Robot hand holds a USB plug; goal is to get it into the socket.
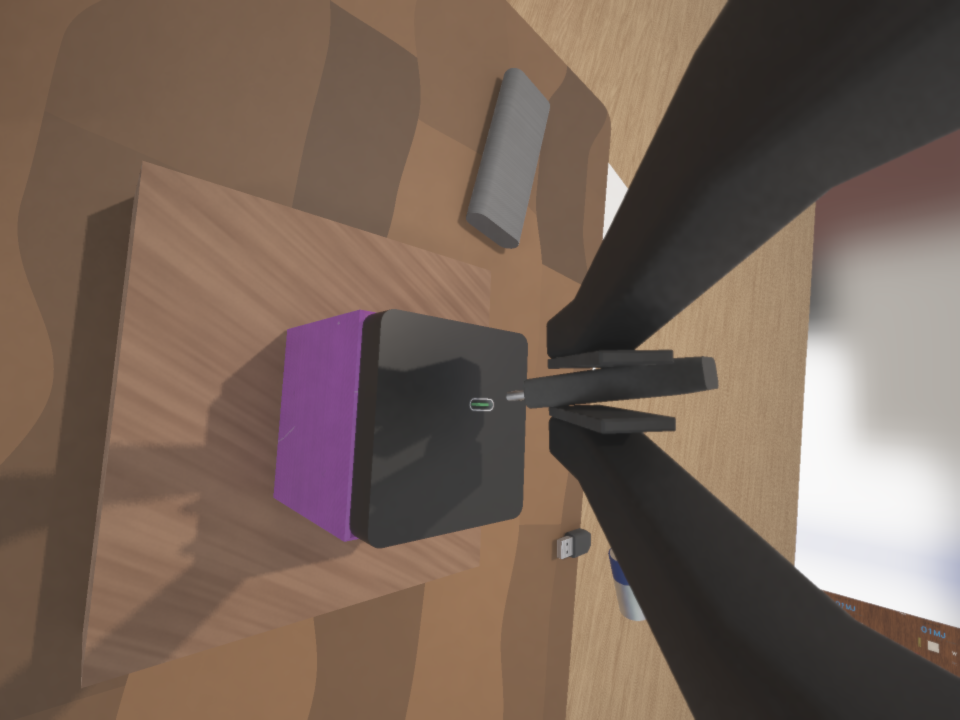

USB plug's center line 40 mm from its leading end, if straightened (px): (663, 400)
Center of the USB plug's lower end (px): (514, 396)
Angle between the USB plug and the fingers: 44 degrees
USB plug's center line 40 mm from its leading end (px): (671, 377)
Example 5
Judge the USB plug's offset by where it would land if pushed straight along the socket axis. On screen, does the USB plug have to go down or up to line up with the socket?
Down
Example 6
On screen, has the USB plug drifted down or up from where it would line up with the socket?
Up
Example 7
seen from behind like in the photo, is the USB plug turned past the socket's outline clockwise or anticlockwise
anticlockwise
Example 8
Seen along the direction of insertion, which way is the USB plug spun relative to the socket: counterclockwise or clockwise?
It's spun counterclockwise.
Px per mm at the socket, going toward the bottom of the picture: 3.5
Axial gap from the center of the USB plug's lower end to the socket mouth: 12.9 mm
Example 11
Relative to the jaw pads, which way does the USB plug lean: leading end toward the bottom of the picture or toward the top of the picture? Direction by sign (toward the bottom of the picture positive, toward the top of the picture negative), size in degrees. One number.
+6
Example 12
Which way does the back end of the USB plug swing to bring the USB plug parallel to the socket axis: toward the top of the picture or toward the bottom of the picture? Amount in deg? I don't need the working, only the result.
Down, 7 degrees
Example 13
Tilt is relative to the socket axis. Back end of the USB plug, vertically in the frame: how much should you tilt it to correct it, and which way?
7°, down
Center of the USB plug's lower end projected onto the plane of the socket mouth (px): (482, 395)
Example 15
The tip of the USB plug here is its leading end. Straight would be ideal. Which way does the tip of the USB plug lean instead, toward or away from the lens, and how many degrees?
Toward the lens, 7°
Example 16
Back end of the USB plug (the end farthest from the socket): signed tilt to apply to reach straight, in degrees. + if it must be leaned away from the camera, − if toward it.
-7°
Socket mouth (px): (481, 404)
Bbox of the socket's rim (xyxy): [470, 399, 492, 409]
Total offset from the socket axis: 2.7 mm
